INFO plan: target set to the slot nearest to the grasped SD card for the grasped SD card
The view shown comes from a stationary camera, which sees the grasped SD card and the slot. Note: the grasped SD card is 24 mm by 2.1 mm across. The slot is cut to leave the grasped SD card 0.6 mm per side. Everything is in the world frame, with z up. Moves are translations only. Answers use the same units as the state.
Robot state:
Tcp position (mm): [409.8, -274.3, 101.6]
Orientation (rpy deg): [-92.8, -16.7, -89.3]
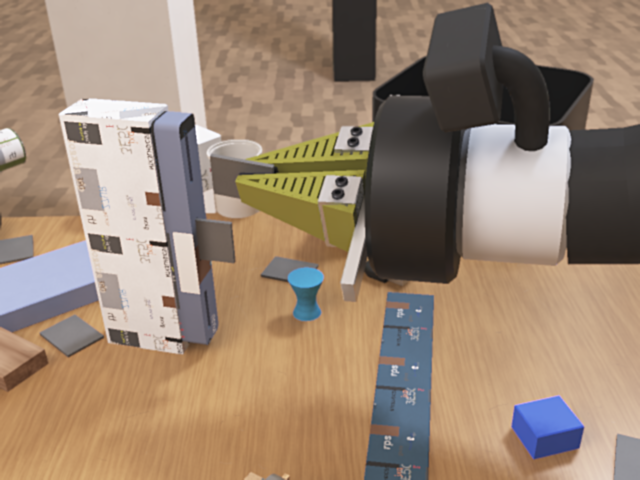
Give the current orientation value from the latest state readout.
[-92.8, -16.7, -89.3]
